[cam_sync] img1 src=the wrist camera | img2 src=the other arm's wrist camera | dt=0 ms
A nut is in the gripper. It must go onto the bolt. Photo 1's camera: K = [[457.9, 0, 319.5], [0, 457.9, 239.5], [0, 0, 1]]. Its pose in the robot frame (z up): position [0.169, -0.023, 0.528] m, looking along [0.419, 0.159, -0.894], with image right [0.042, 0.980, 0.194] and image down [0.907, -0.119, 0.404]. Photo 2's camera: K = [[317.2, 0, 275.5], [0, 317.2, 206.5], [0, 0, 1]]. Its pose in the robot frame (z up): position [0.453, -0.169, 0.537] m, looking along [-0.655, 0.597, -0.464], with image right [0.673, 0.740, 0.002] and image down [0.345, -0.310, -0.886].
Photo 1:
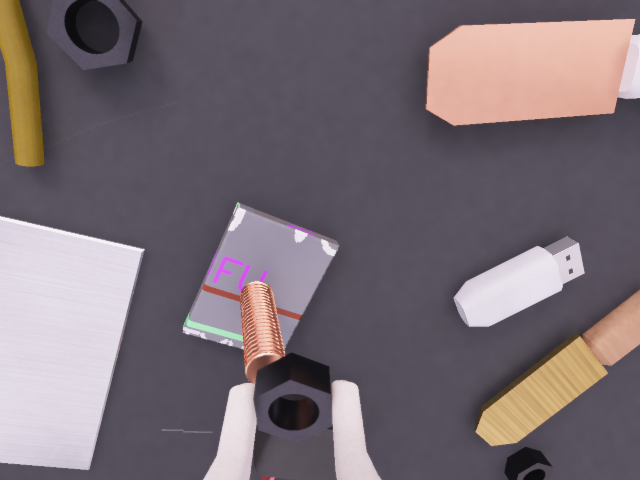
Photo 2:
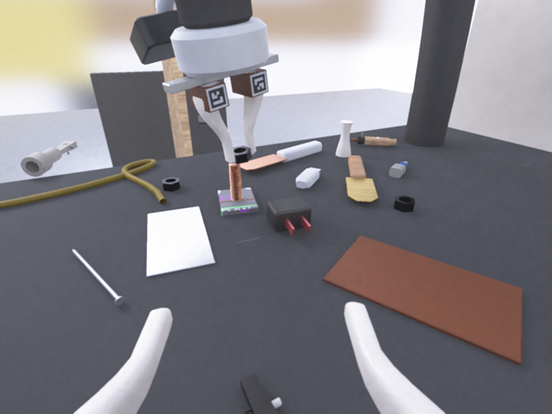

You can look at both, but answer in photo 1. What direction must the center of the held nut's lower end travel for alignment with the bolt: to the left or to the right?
Left

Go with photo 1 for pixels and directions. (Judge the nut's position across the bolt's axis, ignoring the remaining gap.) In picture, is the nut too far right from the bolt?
Yes

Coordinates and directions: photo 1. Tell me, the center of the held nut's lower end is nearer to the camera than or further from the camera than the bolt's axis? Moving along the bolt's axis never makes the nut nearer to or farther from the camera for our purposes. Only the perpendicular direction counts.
Further

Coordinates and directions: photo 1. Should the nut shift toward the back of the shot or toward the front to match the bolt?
Toward the front

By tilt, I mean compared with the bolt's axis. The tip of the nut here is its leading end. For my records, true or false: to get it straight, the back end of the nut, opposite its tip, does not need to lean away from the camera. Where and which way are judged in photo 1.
True

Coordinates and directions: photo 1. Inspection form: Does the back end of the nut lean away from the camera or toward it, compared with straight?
The back end leans 2° away from the camera.

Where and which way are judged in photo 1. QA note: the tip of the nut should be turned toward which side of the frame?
Left

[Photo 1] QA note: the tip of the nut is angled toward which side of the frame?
Right

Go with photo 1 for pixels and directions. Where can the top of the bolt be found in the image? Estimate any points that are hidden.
[266, 370]

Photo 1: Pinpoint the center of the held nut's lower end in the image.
[294, 383]

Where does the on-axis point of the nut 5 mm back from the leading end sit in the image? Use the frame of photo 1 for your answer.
[294, 399]

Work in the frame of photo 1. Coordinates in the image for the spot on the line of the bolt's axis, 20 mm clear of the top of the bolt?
[276, 440]

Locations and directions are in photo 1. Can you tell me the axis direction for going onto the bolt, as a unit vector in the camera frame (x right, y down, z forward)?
[-0.19, -0.40, 0.89]

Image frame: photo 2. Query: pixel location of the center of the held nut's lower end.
[241, 159]

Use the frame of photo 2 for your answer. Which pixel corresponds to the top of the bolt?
[234, 163]

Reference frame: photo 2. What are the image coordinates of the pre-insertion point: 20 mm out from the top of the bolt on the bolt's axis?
[233, 140]

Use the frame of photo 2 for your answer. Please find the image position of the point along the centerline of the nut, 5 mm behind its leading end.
[240, 154]

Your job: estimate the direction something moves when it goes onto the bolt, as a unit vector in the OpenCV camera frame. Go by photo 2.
[0.00, 0.89, 0.46]

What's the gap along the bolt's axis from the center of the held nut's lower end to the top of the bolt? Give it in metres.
0.0032 m

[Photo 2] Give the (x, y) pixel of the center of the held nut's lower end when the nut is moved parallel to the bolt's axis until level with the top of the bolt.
[241, 162]

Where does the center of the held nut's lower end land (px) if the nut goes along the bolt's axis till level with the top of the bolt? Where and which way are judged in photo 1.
[292, 373]

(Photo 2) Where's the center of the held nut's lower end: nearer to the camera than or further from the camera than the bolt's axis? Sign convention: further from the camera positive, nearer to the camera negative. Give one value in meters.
0.0016

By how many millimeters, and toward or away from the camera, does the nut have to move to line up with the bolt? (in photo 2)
1.6 mm toward the camera.
